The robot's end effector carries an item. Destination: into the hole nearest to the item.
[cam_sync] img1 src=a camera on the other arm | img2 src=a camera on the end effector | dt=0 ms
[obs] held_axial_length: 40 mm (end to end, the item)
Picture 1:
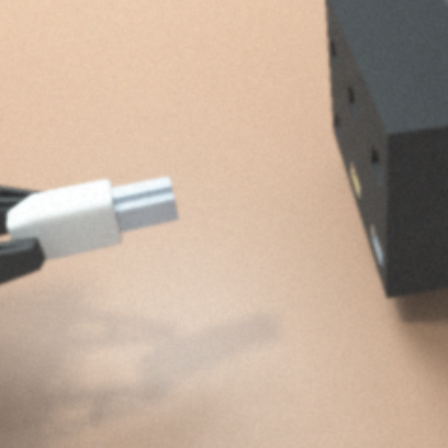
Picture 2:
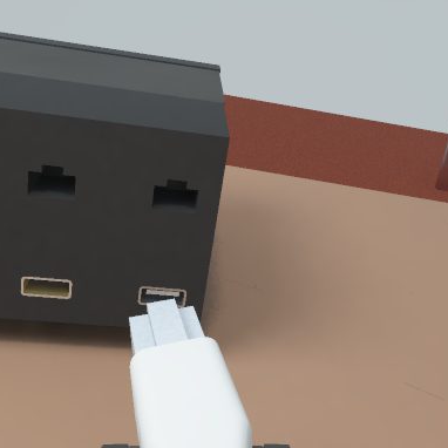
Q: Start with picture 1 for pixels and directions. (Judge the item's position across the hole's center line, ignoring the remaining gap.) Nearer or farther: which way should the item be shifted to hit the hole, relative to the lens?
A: Nearer
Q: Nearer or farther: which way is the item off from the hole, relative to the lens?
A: Farther
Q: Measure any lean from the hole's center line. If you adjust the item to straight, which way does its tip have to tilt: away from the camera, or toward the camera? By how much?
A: Toward the camera, 11 degrees
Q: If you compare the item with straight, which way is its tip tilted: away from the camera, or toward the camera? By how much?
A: Away from the camera, 11 degrees
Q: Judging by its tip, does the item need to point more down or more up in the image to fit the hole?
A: down
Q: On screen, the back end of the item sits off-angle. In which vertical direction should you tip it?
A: Up
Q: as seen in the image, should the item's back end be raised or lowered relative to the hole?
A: it should be raised.
